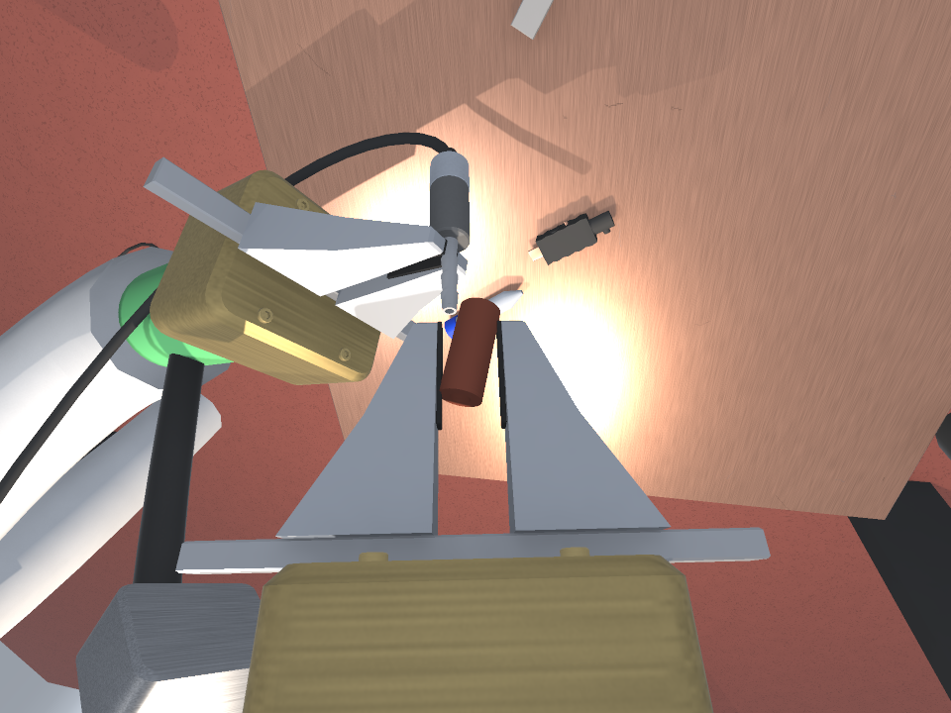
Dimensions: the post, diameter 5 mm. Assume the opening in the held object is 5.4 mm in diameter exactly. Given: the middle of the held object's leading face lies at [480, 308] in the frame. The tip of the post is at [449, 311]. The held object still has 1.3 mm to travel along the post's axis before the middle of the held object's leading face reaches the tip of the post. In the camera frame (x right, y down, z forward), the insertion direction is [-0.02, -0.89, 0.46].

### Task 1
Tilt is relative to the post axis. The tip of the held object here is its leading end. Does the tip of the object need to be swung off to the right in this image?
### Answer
No.

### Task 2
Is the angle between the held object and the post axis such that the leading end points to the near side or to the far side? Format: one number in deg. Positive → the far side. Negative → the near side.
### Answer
0

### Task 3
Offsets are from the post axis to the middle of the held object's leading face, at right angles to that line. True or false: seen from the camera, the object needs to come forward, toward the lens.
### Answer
False

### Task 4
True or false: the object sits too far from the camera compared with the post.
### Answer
False
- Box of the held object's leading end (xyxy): [460, 296, 500, 319]
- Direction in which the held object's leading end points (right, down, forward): [0.20, -0.87, 0.45]
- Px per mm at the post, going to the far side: 1.9
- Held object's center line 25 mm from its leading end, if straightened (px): [483, 395]
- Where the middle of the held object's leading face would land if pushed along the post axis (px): [480, 304]
